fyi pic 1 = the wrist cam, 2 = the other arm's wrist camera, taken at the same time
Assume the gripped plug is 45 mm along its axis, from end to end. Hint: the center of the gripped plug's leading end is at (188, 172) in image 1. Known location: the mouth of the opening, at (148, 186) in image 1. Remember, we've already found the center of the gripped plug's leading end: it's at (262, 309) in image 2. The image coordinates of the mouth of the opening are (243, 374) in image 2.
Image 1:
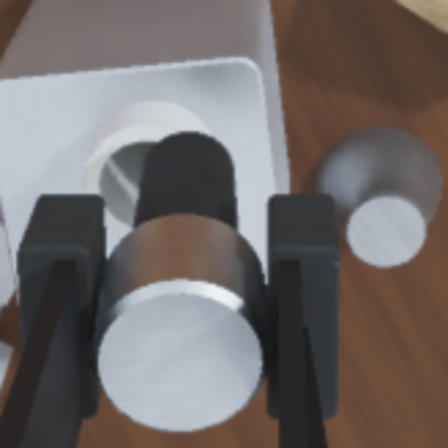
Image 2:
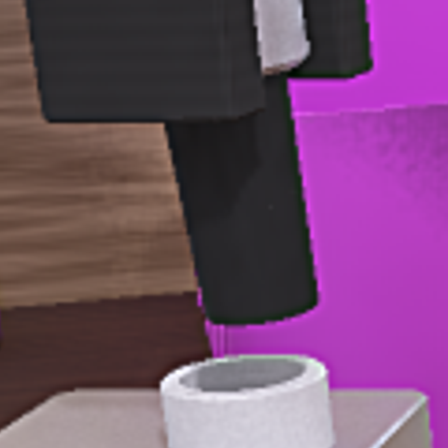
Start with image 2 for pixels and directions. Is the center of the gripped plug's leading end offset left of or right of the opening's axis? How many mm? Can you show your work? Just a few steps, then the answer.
Tip at (262, 309), opening at (243, 374)
Gap along the axis ≈ 10.5 mm
Pushed straight in, it lands at (272, 392)
Its miss has a component of 27.4 px right
Scale that way ≈ 8.1 px/mm
Offset = 27.4 / 8.1 = 3.4 mm
So: 3.4 mm right
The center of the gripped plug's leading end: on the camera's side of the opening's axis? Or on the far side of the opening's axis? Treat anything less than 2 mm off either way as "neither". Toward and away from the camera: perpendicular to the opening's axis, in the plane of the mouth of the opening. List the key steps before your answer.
Image 2: tip at (262, 309), opening at (243, 374)
Image 1: tip at (188, 172), opening at (148, 186)
Let g be the gap along the axis, d the offset away from image 2's camera, and s the offset to the right in image 2
s ≈ 3.4 mm
In image 2 it looks 7.6 mm out along the axis: 0.97 g + 0.25 d = 7.6
In image 1 it looks 5.4 mm across the axis (right is positive): -0.76 d - 0.65 s = 5.4
Solving: g = 10.4 mm, d = -10.0 mm
So: camera's side
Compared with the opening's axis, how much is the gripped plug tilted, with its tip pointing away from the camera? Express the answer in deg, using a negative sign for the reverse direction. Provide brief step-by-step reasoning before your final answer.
If it were straight, the gripped plug would be seen about 77° from end-on
It's seen about 76° from end-on
Its rear end leans 77 - 76 = 1° towards the camera, so its tip points away from the camera
So: +1
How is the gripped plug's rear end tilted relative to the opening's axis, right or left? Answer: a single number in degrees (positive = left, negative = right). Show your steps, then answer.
Tip at (262, 309)
20 mm back along its center line: (233, 146)
If it were straight, that would be at (242, 144)
The difference has a component of 8.6 px left
At about 8.58 px/mm, that's 8.6 / 8.58 = 1.0 mm
Its rear end leans asin(1.0 / 20) = 3° that way, so its tip points right
So: +3
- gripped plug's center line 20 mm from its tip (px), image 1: (185, 244)
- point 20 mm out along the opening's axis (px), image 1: (135, 251)
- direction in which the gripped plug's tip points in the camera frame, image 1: [-0.05, -0.32, 0.95]
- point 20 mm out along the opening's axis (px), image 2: (222, 219)
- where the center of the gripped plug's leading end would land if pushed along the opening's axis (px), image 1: (193, 141)
